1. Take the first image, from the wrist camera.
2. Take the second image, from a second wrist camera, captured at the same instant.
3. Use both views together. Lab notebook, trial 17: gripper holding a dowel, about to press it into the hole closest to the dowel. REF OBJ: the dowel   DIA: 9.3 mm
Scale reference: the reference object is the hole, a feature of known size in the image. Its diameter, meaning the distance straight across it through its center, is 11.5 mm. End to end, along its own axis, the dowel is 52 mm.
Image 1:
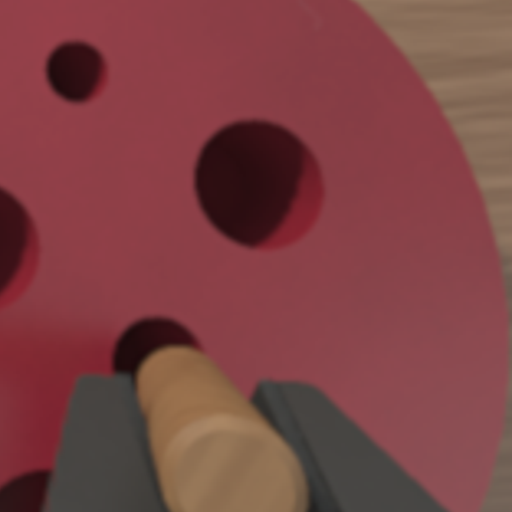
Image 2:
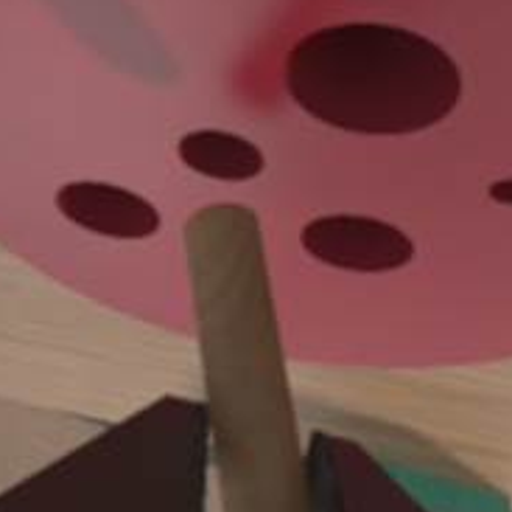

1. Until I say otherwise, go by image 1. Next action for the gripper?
Tilt the dowel's rear end 5° toward the top of the picture and 19° further from the camera, pivoting on its tip. Shift the dowel 2 mm toward the top of the picture and 1 mm further from the camera. Then slide it straight in.
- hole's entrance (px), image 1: [159, 365]
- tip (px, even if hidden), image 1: [182, 390]
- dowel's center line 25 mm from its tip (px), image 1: [200, 425]
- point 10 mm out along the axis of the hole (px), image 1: [196, 375]
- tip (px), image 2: [219, 217]
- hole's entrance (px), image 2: [220, 156]
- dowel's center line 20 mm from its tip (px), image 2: [245, 377]
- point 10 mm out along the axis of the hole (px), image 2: [204, 223]
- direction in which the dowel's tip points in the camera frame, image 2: [-0.14, -0.85, 0.50]
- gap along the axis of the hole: 10 mm
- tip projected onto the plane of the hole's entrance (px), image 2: [234, 152]
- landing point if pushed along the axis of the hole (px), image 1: [147, 379]

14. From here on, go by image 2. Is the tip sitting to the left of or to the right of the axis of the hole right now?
right

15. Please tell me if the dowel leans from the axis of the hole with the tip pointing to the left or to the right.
left

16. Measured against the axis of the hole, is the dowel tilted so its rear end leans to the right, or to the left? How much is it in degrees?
19° right
